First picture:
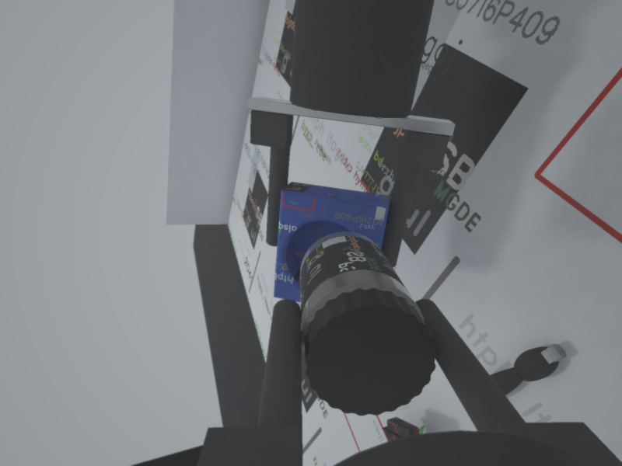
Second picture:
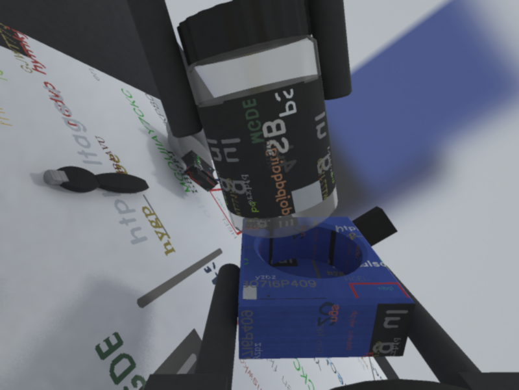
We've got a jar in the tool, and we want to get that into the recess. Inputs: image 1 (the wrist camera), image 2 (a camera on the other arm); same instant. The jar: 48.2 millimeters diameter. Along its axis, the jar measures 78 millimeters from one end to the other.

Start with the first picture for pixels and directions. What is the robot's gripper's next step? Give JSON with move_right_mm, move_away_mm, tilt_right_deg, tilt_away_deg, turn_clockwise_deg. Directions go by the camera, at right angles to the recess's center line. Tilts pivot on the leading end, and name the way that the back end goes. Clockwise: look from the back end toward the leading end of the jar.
{"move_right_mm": -12.9, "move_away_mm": 6.8, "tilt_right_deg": -13, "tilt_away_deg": 5, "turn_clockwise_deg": 0}
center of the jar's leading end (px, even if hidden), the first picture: (343, 271)
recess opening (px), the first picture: (323, 260)
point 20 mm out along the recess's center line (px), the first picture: (317, 273)
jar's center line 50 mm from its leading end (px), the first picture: (357, 319)
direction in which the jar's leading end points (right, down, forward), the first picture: [-0.04, -0.30, 0.95]
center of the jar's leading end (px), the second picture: (283, 210)
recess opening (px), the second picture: (309, 244)
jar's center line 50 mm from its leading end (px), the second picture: (259, 97)
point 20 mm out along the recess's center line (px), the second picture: (312, 206)
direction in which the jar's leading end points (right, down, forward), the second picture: [0.22, 0.90, 0.38]
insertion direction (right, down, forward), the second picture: [-0.01, 0.94, 0.34]
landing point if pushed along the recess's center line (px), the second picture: (281, 248)
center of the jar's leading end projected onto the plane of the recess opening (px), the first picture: (346, 258)
